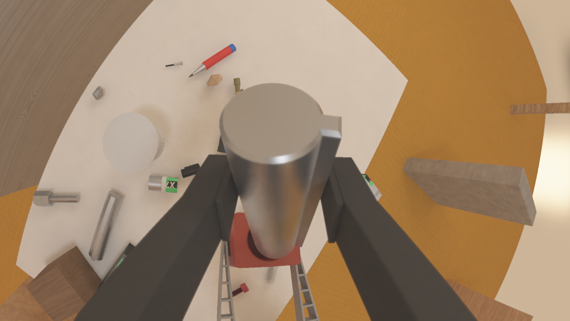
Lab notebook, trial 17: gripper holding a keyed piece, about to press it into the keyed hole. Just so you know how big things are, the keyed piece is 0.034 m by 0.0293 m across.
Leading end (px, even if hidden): (275,238)
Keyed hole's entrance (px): (268,239)
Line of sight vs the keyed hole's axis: 17 degrees
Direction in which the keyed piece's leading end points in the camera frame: [-0.03, 0.53, 0.85]
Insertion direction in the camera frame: [-0.35, 0.36, 0.87]
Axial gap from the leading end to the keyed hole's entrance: 6.4 mm
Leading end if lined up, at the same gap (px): (270,238)
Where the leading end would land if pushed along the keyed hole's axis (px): (272,239)

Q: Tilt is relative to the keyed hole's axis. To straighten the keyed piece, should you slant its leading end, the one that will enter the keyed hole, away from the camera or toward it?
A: toward

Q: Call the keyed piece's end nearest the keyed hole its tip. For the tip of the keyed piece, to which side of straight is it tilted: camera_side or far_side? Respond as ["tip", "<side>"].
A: ["tip", "far_side"]

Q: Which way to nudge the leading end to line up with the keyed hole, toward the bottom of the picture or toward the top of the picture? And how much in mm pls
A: Up, 0.8 mm

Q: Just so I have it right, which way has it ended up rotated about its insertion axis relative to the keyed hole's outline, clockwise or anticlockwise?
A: Clockwise

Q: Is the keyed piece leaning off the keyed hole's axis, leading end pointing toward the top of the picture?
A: No

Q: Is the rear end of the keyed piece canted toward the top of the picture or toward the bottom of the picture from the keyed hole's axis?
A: Up

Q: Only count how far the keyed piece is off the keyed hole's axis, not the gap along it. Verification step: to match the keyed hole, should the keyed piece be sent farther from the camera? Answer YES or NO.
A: NO

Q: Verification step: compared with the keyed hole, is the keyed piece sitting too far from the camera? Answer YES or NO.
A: YES
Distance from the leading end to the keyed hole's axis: 3.1 mm
